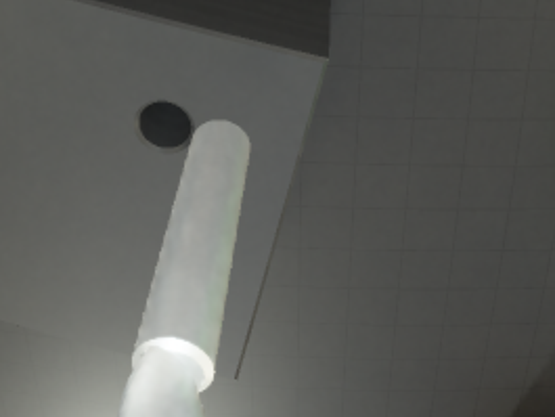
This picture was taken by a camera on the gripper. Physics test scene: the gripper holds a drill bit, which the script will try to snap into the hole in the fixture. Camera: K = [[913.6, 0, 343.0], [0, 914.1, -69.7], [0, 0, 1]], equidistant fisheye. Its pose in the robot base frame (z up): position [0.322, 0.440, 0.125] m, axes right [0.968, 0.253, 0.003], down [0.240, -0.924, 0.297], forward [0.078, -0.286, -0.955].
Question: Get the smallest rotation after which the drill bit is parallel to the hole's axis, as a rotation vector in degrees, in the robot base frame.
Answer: [0, 0, 0]
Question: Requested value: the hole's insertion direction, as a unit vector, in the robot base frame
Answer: [0.00, 0.00, -1.00]
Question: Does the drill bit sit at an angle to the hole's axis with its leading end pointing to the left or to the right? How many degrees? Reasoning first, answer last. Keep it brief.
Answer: Leading end at x=221, y=142
30 mm back along its center line: x=182, y=321
If it were straight, that would be at x=181, y=321
The difference has a component of 0.8 px to the right
At about 12.05 px/mm, that's 0.8 / 12.05 = 0.1 mm
Its back end leans asin(0.1 / 30) = 0° that way
=> 0 degrees
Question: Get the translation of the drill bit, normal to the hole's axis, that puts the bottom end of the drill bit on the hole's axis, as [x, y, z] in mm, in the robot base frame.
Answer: [-7.4, -6.9, 0.0]
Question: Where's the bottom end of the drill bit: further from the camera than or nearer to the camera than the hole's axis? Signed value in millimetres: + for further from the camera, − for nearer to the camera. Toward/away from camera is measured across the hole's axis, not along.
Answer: -7.3
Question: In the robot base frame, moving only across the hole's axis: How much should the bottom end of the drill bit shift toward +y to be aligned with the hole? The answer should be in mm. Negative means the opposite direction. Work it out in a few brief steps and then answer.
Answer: Move to the right ≈ -7.0 mm, along [1.00, -0.06, 0.00]
Move further from the camera ≈ 7.3 mm, along [-0.06, -1.00, 0.00]
y: -7.0 × -0.06 + 7.3 × -1.0 = -6.9 mm
=> -6.9
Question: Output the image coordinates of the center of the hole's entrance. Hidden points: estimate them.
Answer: x=164, y=127
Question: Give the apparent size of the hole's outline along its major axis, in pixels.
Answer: 54 px
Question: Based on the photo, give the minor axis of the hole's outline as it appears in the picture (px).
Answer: 45 px
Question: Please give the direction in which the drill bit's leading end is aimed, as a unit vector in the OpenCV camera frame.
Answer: [-0.01, -0.30, 0.96]
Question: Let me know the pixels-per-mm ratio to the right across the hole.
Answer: 8.0
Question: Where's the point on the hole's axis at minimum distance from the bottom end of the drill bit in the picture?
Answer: x=147, y=176
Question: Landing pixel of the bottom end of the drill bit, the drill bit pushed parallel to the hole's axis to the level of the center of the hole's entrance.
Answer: x=232, y=94
